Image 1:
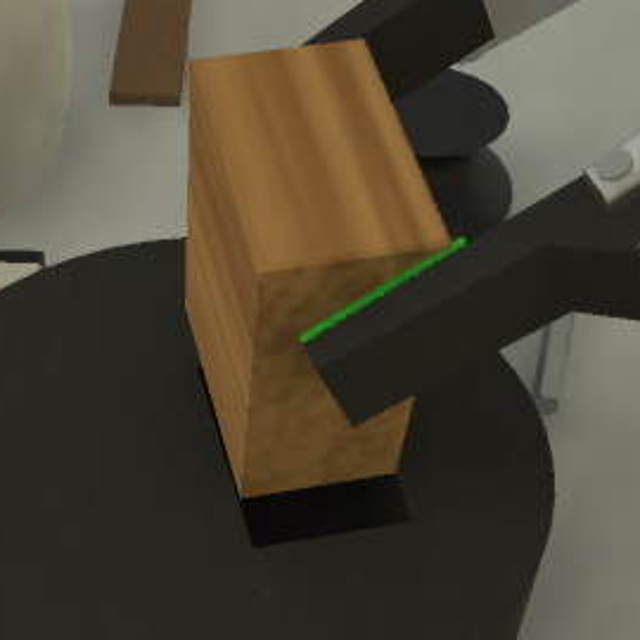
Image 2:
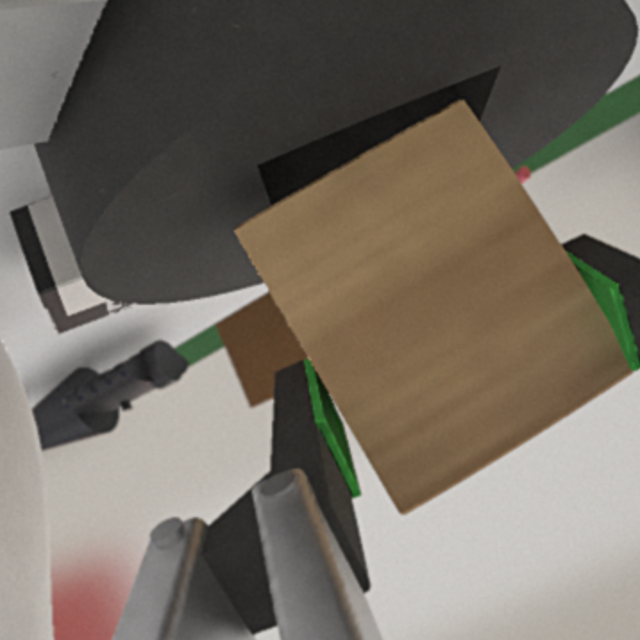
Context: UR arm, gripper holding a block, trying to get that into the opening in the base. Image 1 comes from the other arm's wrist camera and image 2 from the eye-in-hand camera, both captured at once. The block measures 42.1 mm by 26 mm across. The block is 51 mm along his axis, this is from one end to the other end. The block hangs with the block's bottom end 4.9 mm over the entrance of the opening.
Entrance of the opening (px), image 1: (300,441)
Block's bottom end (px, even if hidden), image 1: (286,388)
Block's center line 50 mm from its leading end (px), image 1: (315,148)
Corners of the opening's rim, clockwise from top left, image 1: (197,368), (341,346), (413,521), (252,548)
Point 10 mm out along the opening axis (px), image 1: (303,397)
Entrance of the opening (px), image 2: (379,142)
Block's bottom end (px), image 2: (350,186)
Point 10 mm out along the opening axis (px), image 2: (405,193)
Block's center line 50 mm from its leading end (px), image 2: (506,440)
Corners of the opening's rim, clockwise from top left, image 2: (257,165), (501,65), (477,127), (273,212)
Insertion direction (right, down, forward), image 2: [-0.38, -0.91, 0.16]
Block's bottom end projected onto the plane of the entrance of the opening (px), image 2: (338,161)
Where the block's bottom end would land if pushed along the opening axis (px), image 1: (284,409)
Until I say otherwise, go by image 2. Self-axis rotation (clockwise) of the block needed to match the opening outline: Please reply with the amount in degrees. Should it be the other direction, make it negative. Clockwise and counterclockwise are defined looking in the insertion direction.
0
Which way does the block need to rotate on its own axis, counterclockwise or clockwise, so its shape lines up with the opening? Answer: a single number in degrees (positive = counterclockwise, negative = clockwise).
0
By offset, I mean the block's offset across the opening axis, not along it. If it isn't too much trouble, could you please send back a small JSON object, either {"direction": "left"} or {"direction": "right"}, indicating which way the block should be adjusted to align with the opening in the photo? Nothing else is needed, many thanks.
{"direction": "right"}
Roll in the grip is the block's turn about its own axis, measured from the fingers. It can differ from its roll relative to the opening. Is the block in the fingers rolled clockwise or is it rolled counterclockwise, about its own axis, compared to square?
Clockwise
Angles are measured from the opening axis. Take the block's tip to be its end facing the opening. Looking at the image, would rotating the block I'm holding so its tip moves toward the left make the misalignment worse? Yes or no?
Yes
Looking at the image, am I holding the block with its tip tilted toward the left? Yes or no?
Yes
